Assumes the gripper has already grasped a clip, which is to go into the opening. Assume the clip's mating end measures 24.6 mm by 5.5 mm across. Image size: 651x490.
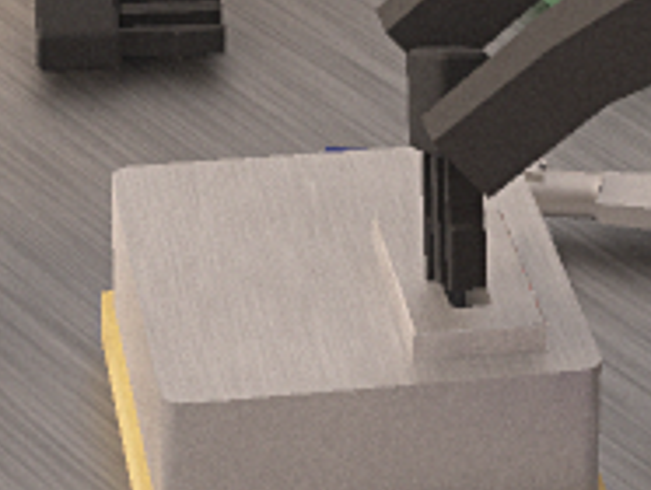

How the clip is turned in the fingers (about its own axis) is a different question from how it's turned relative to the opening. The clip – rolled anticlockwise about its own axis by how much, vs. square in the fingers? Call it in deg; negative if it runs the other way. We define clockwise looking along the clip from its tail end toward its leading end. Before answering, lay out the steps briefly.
Across its leading end, its midline runs from (437, 285) to (473, 283)
Square in the fingers, that would run from (437, 285) to (473, 283)
So it's rolled about 0°
=> 0
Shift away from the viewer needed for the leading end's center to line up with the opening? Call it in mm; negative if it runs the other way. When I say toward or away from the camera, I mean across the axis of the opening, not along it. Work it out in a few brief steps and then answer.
Leading end at (455, 284), opening at (458, 268)
Gap along the axis ≈ 4.5 mm
Pushed straight in, it lands at (455, 310)
Its miss has a component of 41.8 px toward the viewer
Scale that way ≈ 3.03 px/mm
Offset = 41.8 / 3.03 = 13.8 mm
=> 13.8
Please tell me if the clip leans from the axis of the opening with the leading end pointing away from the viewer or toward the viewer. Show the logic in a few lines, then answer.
If it were straight, the clip would be seen about 62° from end-on
It's seen about 85° from end-on
Its tail end leans 85 - 62 = 23° away from the viewer, so its leading end points toward the viewer
=> toward
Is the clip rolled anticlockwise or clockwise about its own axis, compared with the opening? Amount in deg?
1° anticlockwise
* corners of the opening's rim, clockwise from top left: (423, 233), (464, 230), (493, 305), (451, 308)
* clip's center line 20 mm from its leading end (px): (451, 153)
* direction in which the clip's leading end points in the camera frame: [0.04, 1.00, -0.03]
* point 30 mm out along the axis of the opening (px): (460, 94)
